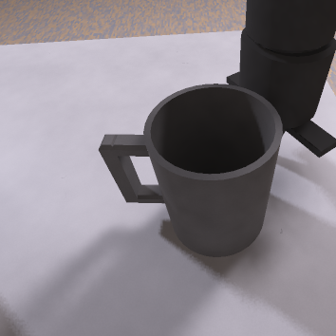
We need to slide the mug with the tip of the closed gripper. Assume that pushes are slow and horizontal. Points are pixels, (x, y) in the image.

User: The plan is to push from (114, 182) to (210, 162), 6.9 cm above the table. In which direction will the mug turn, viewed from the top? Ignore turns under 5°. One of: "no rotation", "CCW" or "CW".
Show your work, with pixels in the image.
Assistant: In the image, it goes mostly right.
The center of mass is at (206, 181). Projected to the push's height, it's at (203, 150).
The push's line passes below the center of mass.
Pushing right, below the center of mass, turns it counterclockwise.
Answer: CCW
